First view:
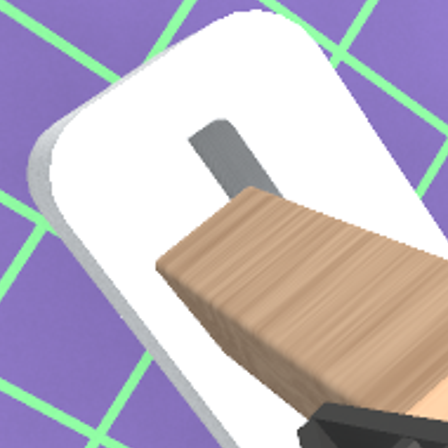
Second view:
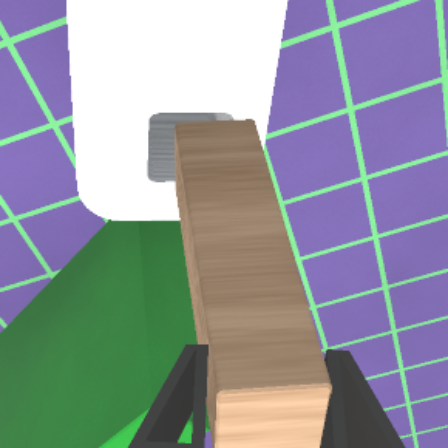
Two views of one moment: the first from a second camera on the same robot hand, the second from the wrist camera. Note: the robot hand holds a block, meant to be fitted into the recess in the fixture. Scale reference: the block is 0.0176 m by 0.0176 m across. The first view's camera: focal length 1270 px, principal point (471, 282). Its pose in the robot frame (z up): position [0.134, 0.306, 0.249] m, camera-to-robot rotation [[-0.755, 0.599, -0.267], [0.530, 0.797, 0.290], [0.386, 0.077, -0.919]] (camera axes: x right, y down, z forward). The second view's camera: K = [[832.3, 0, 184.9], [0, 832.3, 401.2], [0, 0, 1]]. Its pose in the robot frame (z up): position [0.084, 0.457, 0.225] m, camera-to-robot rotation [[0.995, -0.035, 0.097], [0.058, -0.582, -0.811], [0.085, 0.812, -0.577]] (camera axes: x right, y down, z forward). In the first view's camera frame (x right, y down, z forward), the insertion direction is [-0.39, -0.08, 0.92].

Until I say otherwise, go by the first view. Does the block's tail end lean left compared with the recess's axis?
no
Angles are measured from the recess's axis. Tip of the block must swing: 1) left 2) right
2
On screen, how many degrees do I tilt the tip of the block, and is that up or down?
6°, down
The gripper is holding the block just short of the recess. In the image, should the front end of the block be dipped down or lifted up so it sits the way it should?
down
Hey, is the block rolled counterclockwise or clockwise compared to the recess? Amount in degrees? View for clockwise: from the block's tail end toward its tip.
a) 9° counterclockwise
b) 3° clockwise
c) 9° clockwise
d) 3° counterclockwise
d
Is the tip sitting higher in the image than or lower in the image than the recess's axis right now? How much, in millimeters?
lower, 8.7 mm
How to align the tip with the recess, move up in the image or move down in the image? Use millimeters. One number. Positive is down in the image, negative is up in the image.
-8.7
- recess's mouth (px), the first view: (211, 206)
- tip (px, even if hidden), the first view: (239, 271)
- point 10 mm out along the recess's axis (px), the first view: (225, 208)
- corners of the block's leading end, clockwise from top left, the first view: (154, 264), (250, 187), (318, 278), (228, 353)
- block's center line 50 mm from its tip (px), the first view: (380, 352)
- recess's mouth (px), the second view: (189, 152)
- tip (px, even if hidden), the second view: (214, 156)
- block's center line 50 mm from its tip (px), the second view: (244, 301)
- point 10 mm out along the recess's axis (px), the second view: (193, 179)
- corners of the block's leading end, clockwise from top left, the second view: (176, 123), (253, 119), (249, 186), (177, 190)
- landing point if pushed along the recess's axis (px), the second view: (208, 123)
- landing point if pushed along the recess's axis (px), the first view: (221, 265)
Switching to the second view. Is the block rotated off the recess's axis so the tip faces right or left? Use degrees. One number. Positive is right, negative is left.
-1
